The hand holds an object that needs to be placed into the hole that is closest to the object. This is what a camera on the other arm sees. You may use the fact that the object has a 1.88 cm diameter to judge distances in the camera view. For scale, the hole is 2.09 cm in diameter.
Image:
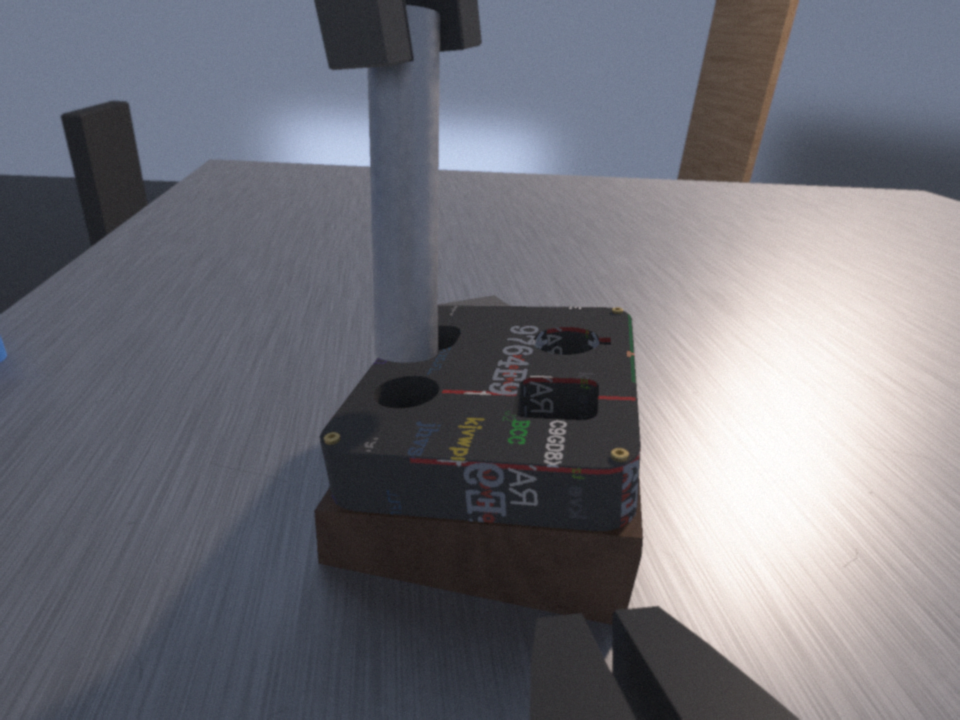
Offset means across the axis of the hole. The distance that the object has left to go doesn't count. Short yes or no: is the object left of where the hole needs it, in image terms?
No
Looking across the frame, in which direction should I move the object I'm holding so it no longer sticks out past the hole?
To the left.
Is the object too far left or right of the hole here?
right
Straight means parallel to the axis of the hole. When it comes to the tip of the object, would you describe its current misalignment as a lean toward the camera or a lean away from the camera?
Toward
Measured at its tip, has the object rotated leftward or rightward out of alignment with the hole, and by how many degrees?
Leftward, 7°
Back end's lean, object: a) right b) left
a
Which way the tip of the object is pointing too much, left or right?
It points too much to the left.
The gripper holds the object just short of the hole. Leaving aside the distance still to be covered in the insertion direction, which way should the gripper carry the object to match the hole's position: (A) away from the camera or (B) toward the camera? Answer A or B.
A
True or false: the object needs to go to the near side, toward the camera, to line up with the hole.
False
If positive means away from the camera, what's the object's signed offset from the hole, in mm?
-2 mm
